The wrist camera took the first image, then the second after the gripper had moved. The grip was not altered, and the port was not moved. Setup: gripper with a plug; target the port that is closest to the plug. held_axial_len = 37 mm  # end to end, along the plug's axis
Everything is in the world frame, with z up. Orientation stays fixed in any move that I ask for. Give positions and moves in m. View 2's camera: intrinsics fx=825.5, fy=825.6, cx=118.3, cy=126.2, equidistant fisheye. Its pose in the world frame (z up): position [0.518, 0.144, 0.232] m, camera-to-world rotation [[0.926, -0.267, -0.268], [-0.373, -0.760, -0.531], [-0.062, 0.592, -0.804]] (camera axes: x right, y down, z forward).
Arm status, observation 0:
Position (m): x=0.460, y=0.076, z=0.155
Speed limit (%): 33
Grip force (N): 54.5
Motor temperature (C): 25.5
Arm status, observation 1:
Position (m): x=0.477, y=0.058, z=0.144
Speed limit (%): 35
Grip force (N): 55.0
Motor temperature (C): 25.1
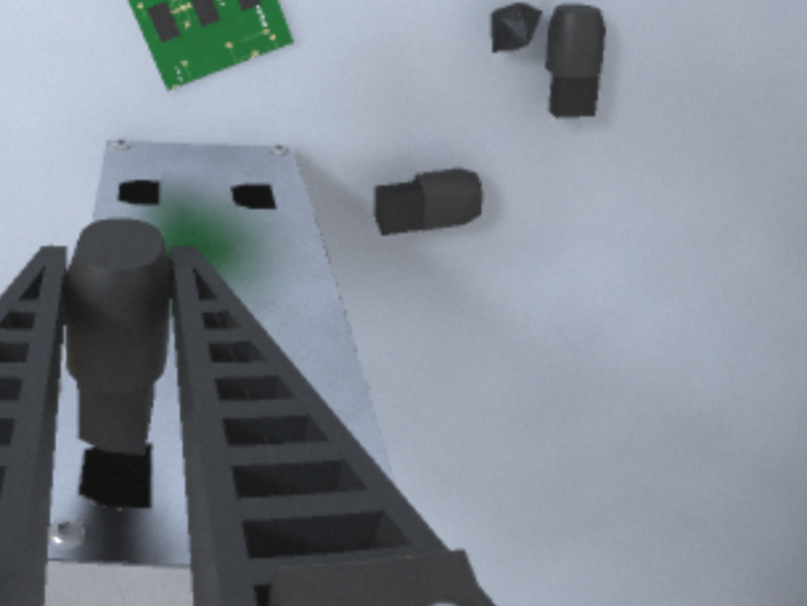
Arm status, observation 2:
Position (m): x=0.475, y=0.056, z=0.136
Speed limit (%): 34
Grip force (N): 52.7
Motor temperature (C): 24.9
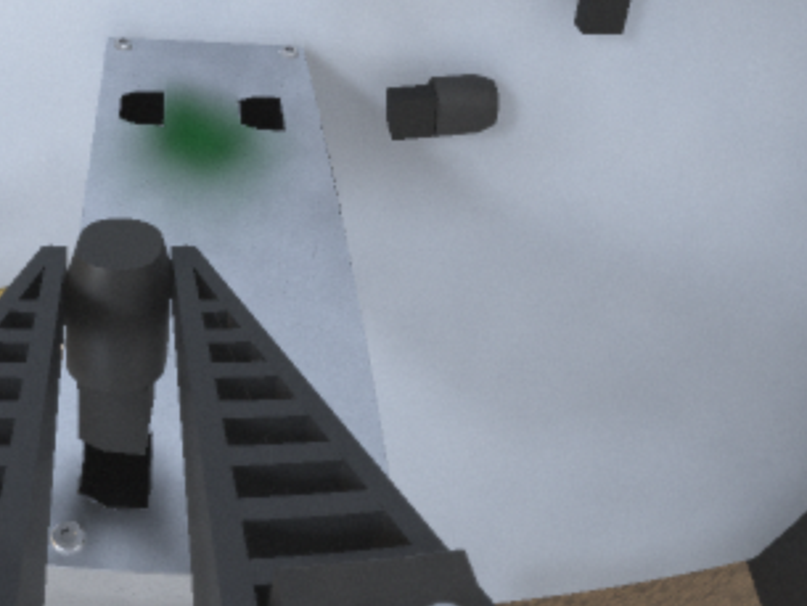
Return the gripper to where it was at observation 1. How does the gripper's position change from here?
x=0.002, y=0.002, z=0.008
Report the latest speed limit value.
34%
